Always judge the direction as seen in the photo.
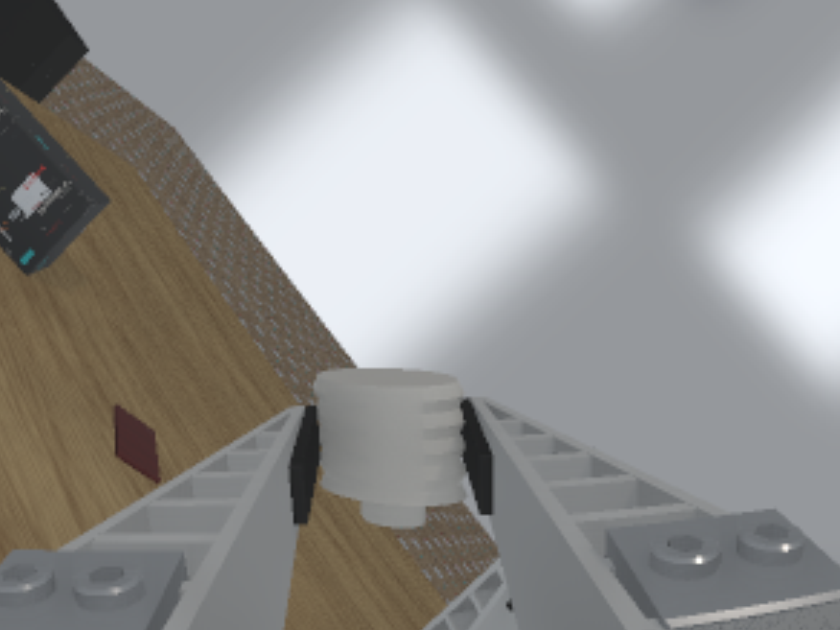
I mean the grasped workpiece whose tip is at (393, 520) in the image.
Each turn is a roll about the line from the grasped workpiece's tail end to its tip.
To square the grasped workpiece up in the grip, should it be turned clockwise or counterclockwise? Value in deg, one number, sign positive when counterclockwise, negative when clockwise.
27.0
